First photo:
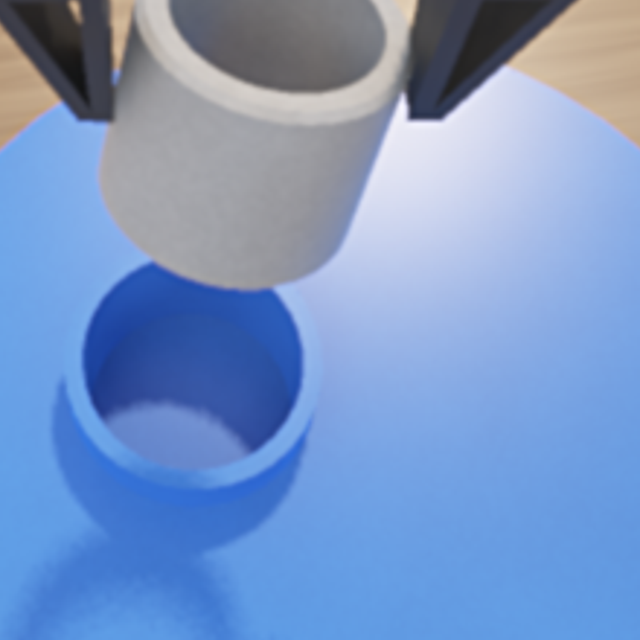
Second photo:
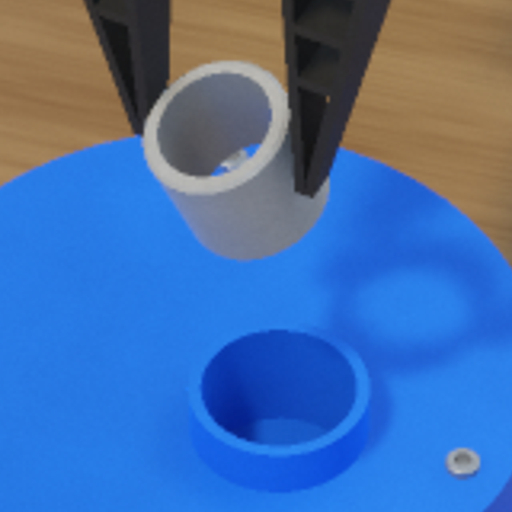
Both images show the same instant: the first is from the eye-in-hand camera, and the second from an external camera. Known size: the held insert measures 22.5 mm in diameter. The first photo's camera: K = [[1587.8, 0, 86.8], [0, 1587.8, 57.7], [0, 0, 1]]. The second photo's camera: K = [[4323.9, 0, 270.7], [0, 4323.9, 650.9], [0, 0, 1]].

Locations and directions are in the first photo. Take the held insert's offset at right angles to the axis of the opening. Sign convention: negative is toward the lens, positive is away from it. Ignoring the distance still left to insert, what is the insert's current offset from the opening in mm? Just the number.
2.0
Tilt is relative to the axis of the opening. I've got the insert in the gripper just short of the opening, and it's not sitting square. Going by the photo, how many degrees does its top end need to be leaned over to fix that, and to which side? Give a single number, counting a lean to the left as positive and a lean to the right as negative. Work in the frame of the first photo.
9°
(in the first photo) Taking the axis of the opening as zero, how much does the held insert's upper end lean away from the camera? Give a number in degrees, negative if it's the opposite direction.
20
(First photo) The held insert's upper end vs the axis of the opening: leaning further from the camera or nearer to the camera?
further
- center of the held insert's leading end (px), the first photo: [225, 187]
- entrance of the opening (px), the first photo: [192, 358]
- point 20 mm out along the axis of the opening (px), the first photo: [195, 297]
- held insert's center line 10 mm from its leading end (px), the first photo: [249, 105]
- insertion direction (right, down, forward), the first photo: [0.05, 0.47, 0.88]
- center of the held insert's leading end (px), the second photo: [258, 194]
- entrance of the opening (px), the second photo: [278, 387]
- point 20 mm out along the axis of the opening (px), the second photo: [278, 299]
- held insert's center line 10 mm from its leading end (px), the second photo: [236, 159]
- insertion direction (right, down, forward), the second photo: [0.01, 0.63, 0.78]
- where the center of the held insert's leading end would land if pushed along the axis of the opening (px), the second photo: [260, 390]
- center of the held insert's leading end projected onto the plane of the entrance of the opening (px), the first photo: [213, 342]
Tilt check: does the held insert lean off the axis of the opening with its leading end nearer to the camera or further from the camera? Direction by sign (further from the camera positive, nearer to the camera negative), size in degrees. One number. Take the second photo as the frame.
13
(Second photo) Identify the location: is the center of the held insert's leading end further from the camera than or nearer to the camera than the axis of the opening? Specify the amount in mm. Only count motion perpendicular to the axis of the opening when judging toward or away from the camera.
nearer, 0.6 mm
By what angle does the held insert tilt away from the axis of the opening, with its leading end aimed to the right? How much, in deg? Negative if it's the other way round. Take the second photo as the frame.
18
